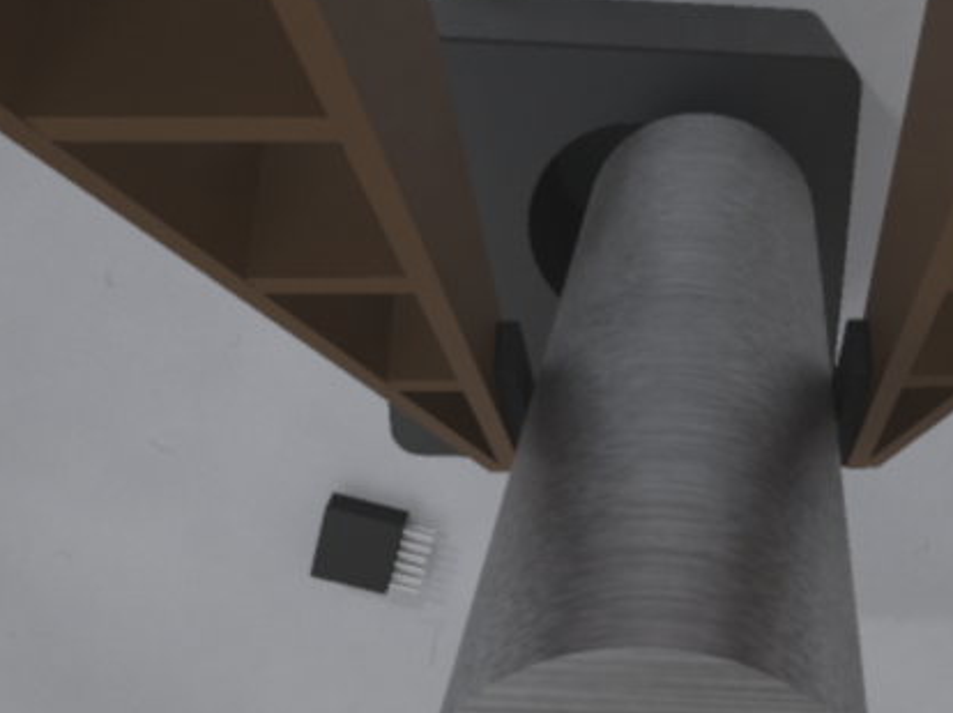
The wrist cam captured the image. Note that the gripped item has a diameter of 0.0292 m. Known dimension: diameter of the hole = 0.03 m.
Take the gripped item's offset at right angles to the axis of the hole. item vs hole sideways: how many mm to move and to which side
8.7 mm, left

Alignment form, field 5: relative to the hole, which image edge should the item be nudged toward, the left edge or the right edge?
Left edge

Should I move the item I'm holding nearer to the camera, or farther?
I should move it farther.

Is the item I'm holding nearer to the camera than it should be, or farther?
It's nearer than it should be.

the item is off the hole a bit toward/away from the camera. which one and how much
toward, 5.0 mm

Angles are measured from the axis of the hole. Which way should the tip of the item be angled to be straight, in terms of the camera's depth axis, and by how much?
Away from the camera, 6°

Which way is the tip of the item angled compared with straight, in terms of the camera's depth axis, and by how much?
Toward the camera, 6°

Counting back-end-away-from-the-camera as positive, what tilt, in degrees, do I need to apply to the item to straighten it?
-6 degrees

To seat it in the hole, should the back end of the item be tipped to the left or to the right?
right

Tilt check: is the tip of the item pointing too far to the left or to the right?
right
